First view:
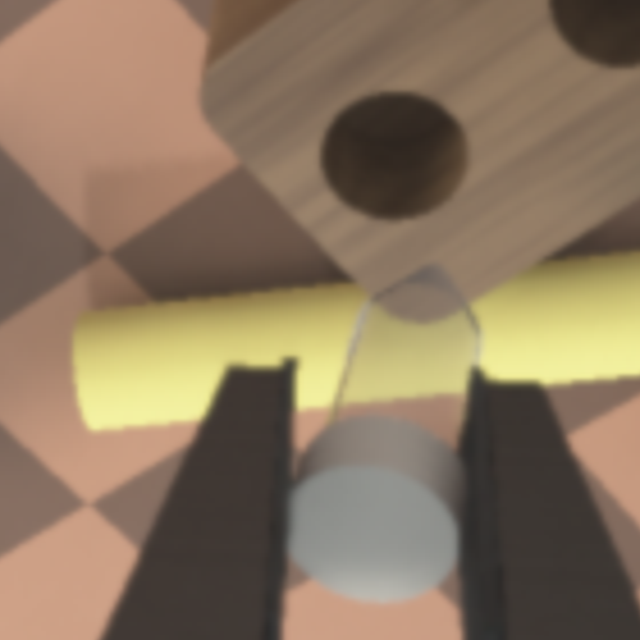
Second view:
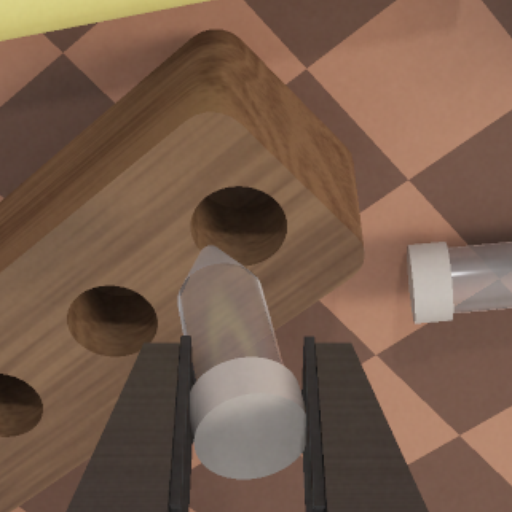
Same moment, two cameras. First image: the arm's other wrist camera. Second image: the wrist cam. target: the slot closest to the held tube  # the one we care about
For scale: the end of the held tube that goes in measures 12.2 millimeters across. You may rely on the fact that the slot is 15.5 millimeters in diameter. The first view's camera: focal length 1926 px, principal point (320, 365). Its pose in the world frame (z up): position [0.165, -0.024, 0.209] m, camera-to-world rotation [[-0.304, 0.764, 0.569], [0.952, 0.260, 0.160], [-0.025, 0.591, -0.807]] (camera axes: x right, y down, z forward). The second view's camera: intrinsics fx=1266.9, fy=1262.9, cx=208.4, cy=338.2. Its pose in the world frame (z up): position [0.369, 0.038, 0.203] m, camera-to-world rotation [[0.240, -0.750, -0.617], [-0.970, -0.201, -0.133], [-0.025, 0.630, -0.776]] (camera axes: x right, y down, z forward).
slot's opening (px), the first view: (394, 157)
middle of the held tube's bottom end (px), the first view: (434, 276)
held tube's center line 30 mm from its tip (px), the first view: (387, 462)
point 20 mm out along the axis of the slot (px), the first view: (395, 263)
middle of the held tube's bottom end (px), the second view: (210, 254)
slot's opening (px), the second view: (238, 227)
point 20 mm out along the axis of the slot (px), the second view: (238, 303)
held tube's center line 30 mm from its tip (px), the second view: (240, 385)
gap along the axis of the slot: 1.43 cm
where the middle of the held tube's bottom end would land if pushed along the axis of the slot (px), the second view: (212, 201)
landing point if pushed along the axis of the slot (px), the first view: (430, 200)
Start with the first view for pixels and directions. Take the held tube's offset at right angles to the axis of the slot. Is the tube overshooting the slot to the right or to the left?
right
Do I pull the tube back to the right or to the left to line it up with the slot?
left
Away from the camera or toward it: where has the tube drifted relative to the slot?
Away from it
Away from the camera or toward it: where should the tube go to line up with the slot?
Toward it
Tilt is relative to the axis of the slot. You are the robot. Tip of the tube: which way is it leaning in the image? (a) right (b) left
a
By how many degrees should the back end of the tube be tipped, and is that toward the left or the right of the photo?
8.9°, toward the right.
